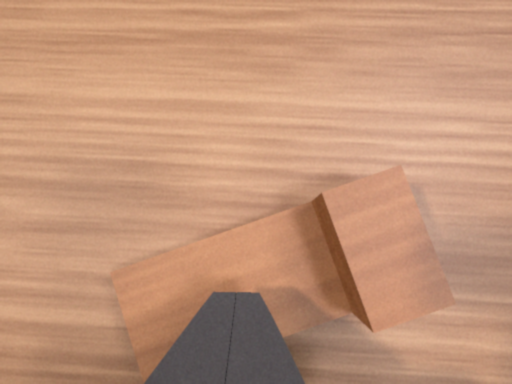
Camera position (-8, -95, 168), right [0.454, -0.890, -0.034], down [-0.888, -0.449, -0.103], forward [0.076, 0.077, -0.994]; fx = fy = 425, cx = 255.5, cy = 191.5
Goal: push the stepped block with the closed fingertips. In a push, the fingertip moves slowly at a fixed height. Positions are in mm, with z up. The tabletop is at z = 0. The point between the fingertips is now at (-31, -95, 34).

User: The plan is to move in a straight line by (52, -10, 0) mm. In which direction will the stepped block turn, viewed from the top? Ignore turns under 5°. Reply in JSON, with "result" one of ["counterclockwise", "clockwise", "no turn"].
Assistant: {"result": "clockwise"}

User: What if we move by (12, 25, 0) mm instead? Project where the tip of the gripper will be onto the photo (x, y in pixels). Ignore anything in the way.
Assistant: (185, 230)

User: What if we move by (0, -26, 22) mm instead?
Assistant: (322, 364)
